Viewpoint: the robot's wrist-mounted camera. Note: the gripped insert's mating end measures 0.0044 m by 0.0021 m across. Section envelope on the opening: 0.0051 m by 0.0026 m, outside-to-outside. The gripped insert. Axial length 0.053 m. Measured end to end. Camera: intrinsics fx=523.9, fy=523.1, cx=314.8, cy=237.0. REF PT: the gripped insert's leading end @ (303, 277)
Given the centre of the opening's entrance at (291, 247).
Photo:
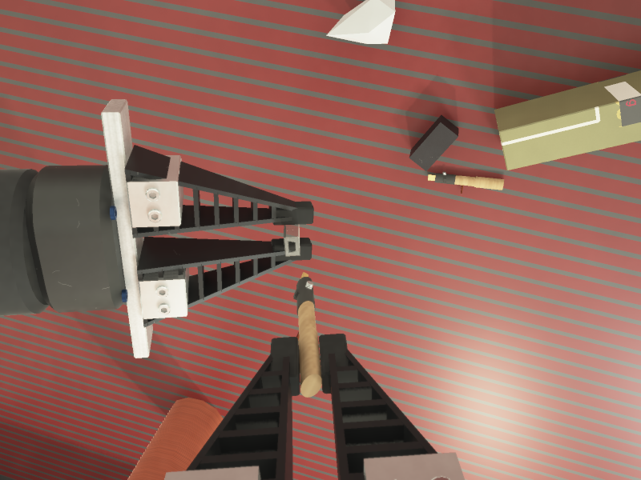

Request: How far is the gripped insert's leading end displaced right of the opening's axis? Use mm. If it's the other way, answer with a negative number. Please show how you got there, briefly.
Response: Leading end at (303, 277), opening at (291, 247)
Gap along the axis ≈ 22.9 mm
Pushed straight in, it lands at (302, 245)
Its miss has a component of 11.1 px right
Scale that way ≈ 2.6 px/mm
Offset = 11.1 / 2.6 = 4.3 mm
Answer: +4.3
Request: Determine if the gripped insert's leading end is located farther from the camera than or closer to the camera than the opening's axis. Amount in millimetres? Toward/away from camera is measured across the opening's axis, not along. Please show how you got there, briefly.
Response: Leading end at (303, 277), opening at (291, 247)
Gap along the axis ≈ 22.9 mm
Pushed straight in, it lands at (302, 245)
Its miss has a component of 1.1 px closer to the camera
Scale that way ≈ 2.28 px/mm
Offset = 1.1 / 2.28 = 0.5 mm
Answer: closer, 0.5 mm
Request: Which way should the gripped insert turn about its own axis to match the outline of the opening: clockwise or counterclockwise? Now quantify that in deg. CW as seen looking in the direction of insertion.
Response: counterclockwise, 23°
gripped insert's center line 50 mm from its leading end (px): (310, 378)
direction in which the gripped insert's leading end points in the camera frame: [-0.06, -0.46, 0.89]
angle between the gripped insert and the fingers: 1°
